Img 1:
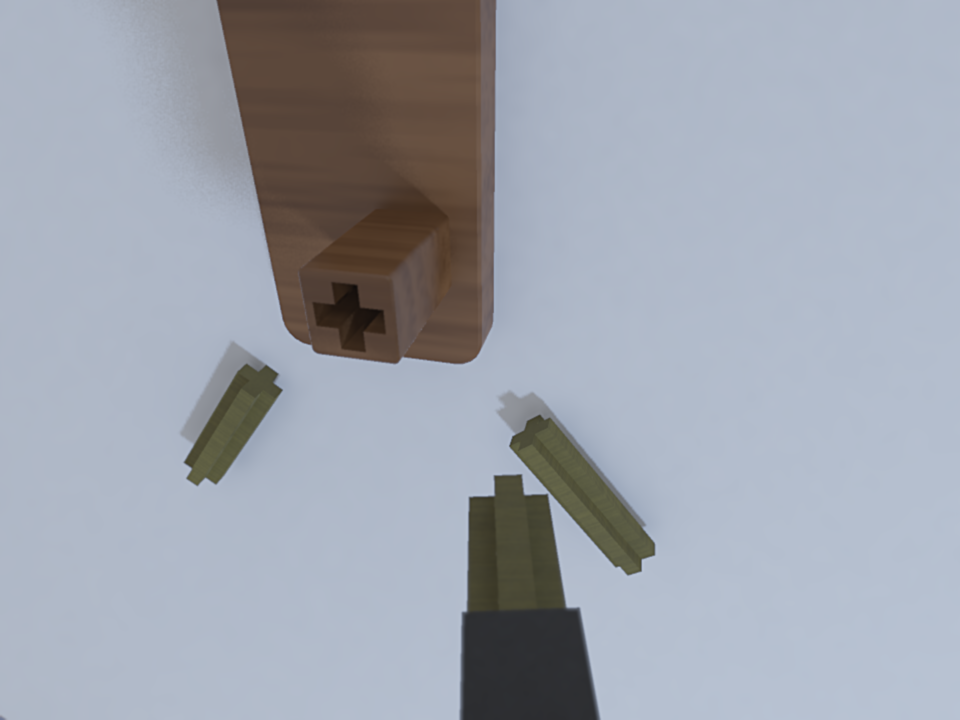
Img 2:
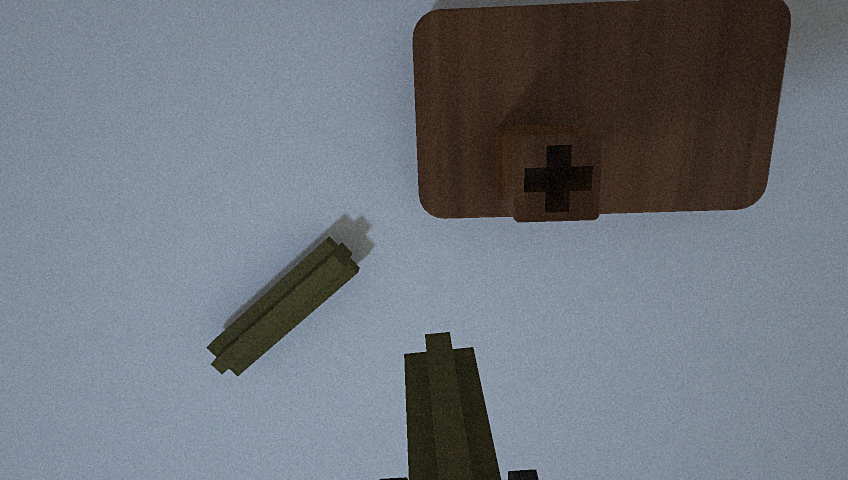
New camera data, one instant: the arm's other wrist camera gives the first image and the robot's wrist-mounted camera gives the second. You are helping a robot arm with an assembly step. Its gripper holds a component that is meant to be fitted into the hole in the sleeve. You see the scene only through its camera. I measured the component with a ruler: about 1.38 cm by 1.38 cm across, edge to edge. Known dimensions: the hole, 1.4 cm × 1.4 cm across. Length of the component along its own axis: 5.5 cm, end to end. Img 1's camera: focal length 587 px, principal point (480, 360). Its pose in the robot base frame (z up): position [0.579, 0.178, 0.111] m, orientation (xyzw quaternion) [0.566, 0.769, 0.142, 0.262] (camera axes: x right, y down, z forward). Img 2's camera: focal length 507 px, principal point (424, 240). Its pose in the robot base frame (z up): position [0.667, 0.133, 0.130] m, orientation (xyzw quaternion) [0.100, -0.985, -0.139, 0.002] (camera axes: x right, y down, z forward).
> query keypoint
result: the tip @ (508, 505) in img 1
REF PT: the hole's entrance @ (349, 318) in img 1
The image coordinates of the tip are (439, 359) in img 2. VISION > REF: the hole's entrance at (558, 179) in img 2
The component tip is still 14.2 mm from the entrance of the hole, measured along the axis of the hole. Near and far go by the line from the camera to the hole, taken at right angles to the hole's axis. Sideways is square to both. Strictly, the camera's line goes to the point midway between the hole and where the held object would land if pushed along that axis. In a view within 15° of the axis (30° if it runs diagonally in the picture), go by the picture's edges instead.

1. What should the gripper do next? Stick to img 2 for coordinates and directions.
Swing the component's back end 15° toward the camera, pivoting on its tip. Turn it 2° clockwise, as seen from its back end. Move the component 35 mm right and 23 mm toward the camera. Then slide it straight in.
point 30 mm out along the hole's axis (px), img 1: (259, 414)
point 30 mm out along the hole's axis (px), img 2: (603, 210)
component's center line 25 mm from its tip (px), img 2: (453, 470)
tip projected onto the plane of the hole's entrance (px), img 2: (439, 328)
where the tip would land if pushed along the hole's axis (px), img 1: (523, 453)
